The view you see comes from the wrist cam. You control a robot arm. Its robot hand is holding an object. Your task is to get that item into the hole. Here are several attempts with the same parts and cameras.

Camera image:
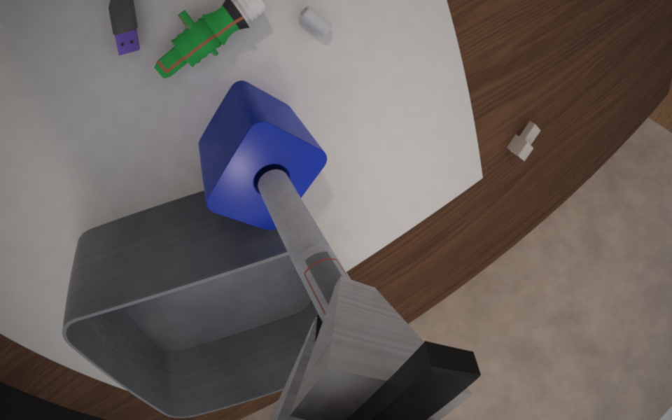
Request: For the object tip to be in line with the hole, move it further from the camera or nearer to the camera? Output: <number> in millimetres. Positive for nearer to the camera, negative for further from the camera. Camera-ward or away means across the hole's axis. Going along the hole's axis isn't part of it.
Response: 0
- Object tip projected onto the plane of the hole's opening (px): [271, 180]
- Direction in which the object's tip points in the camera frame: [-0.43, -0.59, 0.68]

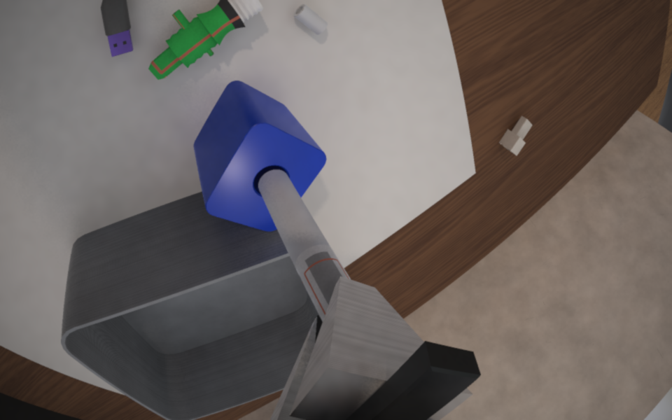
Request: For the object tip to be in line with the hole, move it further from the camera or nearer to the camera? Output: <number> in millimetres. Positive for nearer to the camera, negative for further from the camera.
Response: 1
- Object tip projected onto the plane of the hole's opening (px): [273, 182]
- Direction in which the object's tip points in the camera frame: [-0.43, -0.59, 0.68]

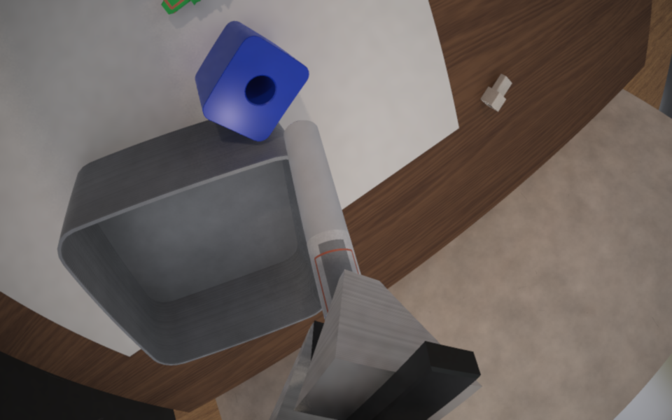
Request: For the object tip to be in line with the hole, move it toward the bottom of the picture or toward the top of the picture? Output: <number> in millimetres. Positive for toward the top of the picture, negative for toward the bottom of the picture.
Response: 2
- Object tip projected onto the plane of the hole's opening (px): [269, 92]
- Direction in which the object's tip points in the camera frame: [-0.25, -0.84, 0.49]

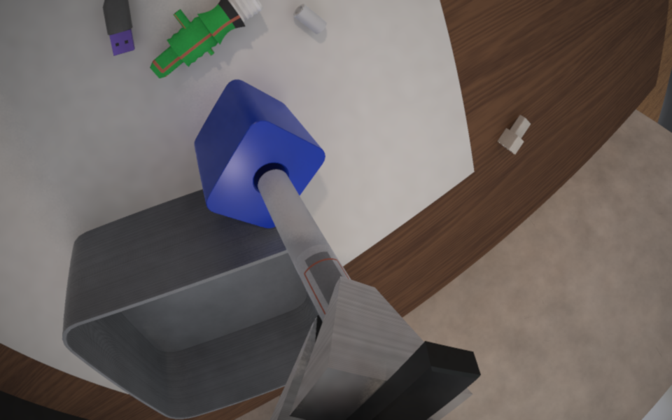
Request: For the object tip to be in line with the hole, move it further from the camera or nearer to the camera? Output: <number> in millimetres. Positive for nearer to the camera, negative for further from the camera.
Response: 0
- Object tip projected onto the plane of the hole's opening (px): [271, 178]
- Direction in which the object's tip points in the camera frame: [-0.43, -0.59, 0.68]

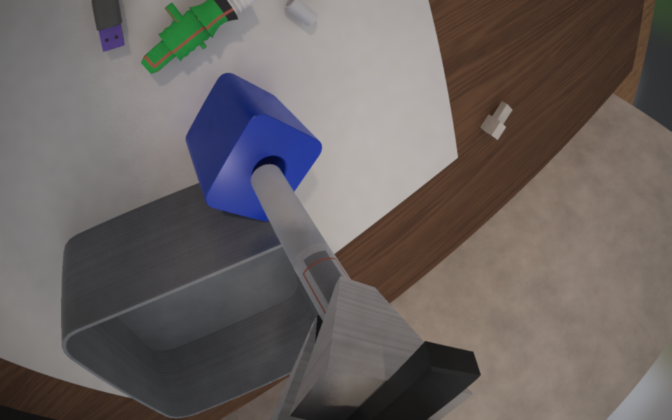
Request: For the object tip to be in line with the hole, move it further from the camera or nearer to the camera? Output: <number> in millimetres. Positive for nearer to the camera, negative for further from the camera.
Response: -3
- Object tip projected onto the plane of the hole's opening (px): [262, 171]
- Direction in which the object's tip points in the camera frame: [-0.47, -0.62, 0.63]

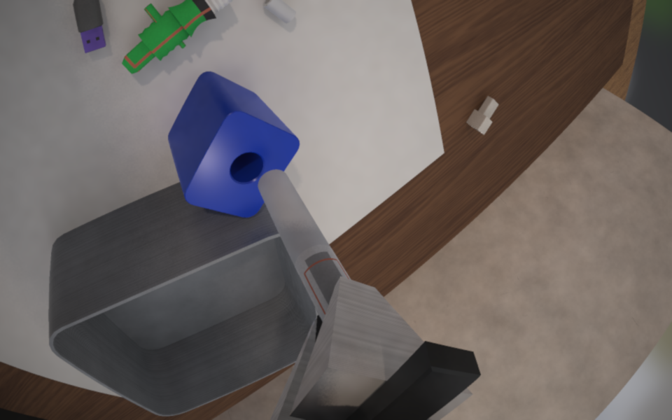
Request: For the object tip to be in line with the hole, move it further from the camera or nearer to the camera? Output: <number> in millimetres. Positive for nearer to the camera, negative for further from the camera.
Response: 7
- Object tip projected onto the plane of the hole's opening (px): [264, 169]
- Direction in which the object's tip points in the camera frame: [-0.43, -0.59, 0.68]

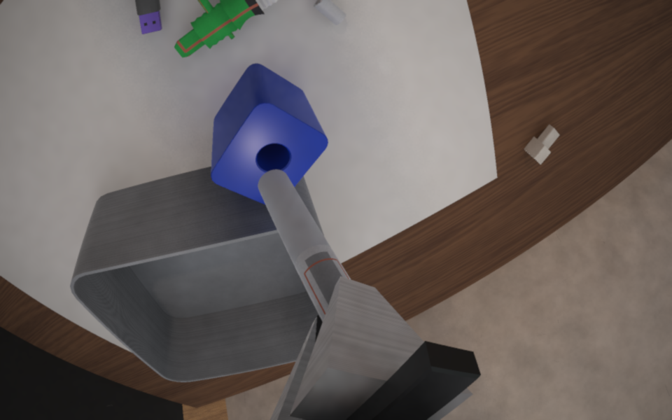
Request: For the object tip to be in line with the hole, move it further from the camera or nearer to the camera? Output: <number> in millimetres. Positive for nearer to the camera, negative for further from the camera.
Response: 2
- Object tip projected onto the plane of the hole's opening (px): [268, 163]
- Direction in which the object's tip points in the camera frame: [-0.43, -0.59, 0.68]
